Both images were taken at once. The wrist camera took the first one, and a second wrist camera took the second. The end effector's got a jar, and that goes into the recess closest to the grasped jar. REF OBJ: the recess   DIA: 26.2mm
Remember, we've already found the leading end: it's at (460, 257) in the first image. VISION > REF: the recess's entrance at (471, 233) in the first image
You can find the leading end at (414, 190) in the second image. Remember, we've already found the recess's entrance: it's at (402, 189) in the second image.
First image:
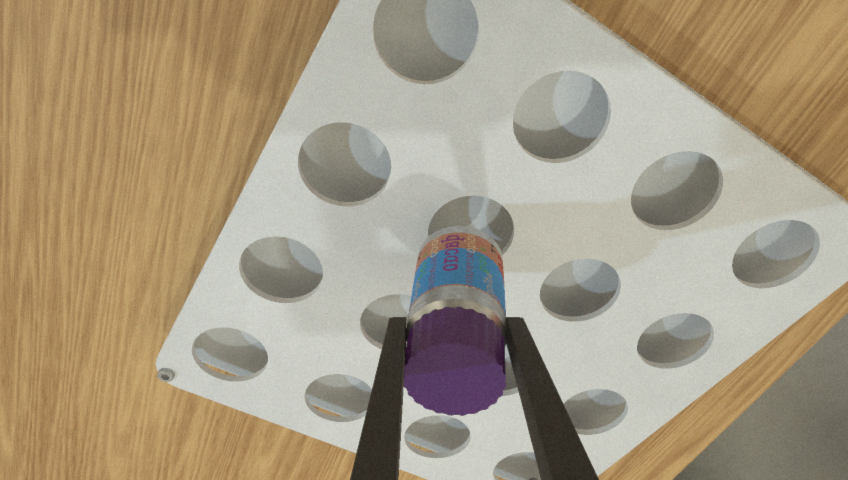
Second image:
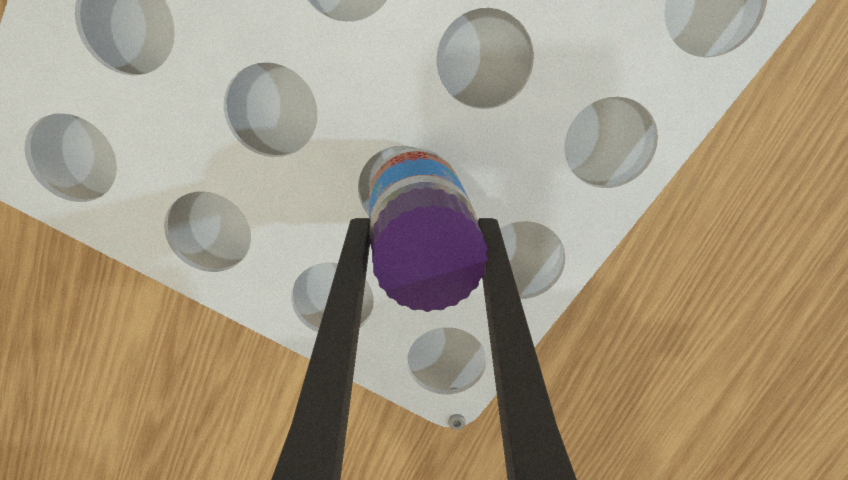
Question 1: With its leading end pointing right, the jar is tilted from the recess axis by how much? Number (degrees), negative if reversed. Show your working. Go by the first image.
Leading end at (460, 257)
30 mm back along its center line: (456, 327)
If it were straight, that would be at (467, 327)
The difference has a component of 11.0 px left
At about 4.0 px/mm, that's 11.0 / 4.0 = 2.8 mm
Its tail end leans asin(2.8 / 30) = 5° that way, so its leading end points right
Answer: 5
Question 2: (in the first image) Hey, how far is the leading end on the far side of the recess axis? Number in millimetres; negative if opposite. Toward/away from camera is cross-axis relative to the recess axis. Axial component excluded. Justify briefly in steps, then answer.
The first image: leading end at (460, 257), recess at (471, 233)
The second image: leading end at (414, 190), recess at (402, 189)
Let g be the gap along the axis, d the offset away from the first image's camera, and s the offset to the right in the first image
s ≈ -4.1 mm
In the first image it looks 6.7 mm out along the axis: 0.55 g + 0.83 d + 0.02 s = 6.7
In the second image it looks -0.3 mm out along the axis: 0.3 g - 0.91 d + 0.28 s = -0.3
Solving: g = 9.2 mm, d = 2.1 mm
Answer: 2.1
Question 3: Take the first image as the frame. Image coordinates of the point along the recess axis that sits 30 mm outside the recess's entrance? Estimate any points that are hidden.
(479, 296)
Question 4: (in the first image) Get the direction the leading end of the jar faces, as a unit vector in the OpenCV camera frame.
[0.08, -0.55, 0.83]
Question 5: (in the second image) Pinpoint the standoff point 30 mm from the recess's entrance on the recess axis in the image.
(397, 225)
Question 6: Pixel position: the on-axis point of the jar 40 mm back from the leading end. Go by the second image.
(426, 245)
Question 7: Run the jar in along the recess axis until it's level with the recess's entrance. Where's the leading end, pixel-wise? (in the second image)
(415, 181)
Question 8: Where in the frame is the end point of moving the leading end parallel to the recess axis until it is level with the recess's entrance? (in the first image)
(458, 240)
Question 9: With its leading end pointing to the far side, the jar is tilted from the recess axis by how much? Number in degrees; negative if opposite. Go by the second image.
1
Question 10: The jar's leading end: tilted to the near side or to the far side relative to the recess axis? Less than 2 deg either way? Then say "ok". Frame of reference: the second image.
ok
